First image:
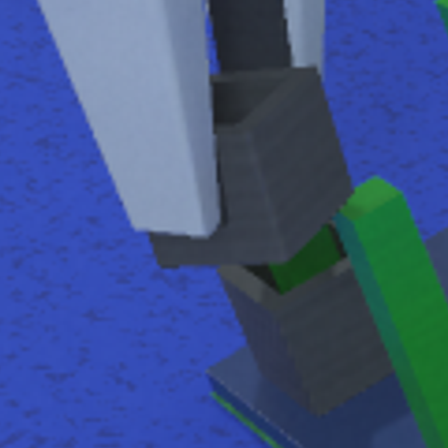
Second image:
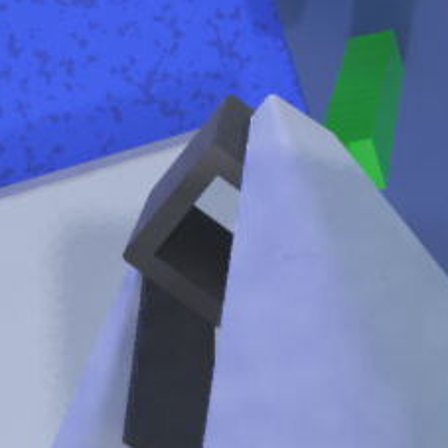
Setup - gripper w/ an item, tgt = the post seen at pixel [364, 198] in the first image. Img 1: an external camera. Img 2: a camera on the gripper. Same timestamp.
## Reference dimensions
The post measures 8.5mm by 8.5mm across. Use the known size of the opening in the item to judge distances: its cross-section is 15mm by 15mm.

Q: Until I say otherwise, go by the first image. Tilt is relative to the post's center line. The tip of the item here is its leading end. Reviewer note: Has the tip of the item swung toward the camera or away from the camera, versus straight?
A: The tip has swung 5.0° toward the camera.

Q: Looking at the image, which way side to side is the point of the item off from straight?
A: Left

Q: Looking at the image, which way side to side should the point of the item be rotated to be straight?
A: Right

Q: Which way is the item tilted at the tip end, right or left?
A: Left

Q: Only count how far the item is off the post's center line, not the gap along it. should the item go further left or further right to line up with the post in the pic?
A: further right

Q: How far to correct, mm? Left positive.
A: -16 mm

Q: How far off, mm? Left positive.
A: 16 mm

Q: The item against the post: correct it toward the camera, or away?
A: away

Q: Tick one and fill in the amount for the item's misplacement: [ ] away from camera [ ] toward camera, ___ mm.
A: Toward camera, 3 mm
